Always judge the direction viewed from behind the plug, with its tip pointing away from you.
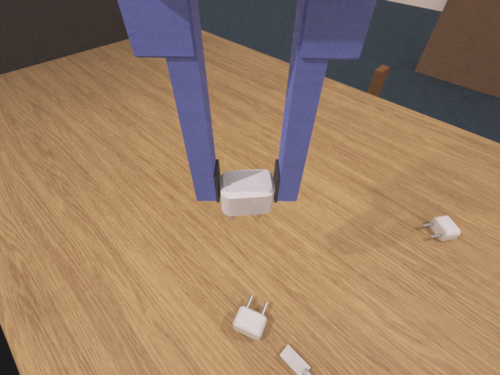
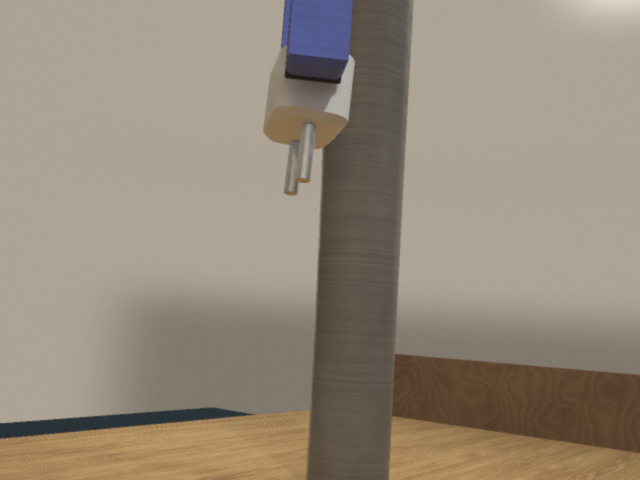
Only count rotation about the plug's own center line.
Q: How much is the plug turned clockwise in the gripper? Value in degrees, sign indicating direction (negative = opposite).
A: -6
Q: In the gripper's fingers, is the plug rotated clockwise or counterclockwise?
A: counterclockwise
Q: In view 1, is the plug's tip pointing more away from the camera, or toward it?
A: away
